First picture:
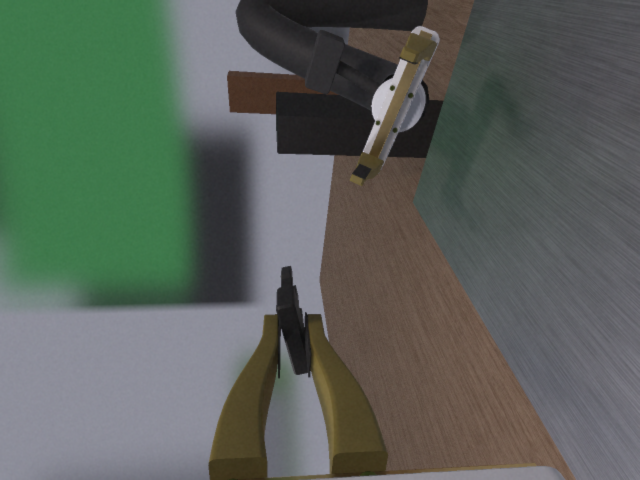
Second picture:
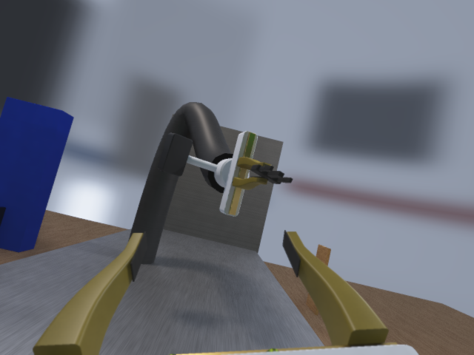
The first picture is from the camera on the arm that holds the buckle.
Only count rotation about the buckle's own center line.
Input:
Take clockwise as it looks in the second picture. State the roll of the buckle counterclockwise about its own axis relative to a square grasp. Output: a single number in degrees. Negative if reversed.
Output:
-14
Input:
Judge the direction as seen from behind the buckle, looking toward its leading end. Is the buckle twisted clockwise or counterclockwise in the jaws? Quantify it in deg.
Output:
Counterclockwise, 14 degrees
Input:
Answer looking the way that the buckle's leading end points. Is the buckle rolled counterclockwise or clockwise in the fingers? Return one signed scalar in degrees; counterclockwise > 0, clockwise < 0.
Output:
14
